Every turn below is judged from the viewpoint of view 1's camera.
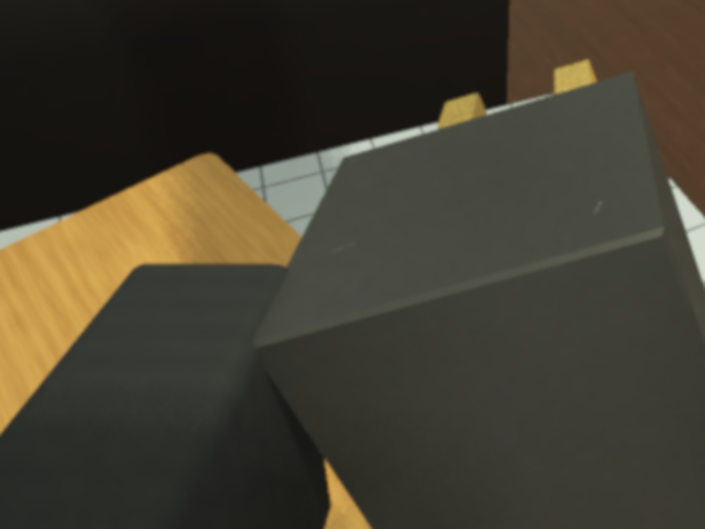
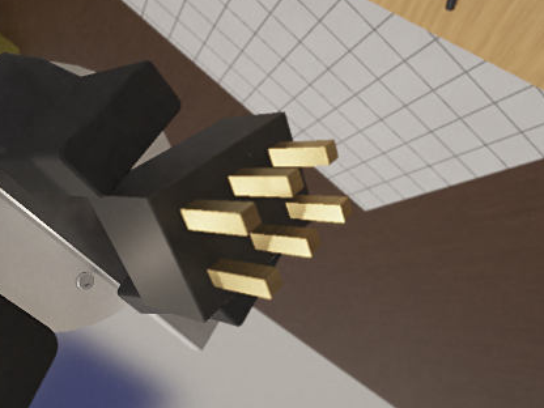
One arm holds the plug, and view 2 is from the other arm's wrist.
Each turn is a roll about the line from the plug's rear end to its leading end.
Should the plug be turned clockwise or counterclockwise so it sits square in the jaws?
clockwise

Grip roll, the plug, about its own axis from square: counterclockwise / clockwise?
counterclockwise
